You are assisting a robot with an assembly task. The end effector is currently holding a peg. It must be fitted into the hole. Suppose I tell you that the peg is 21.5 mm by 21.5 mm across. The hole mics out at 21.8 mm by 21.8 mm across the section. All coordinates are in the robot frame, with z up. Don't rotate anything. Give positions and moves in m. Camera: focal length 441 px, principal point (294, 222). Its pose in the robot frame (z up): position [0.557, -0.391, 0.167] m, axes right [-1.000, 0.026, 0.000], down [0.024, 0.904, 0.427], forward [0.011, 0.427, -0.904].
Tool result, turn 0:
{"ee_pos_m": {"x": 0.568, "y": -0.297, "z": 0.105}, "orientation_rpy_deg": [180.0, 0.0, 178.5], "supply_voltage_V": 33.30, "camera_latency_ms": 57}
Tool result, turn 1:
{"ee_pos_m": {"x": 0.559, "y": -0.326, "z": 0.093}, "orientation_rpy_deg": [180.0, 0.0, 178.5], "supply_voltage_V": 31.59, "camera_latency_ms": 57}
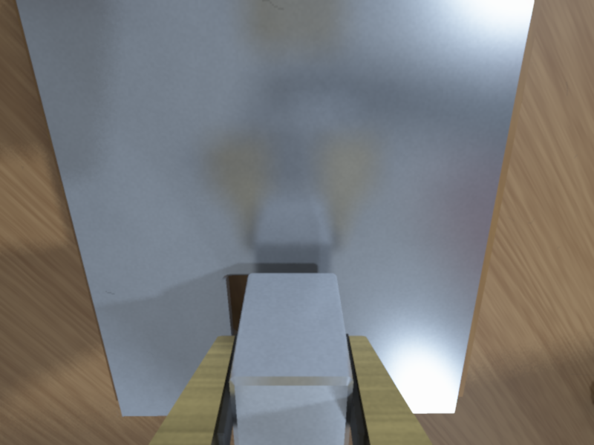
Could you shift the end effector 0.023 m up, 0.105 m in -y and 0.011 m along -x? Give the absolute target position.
{"x": 0.548, "y": -0.431, "z": 0.116}
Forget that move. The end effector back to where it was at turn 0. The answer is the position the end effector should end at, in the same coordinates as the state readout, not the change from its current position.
{"x": 0.568, "y": -0.297, "z": 0.105}
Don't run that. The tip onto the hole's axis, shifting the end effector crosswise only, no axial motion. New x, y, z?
{"x": 0.566, "y": -0.320, "z": 0.093}
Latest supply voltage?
31.59 V
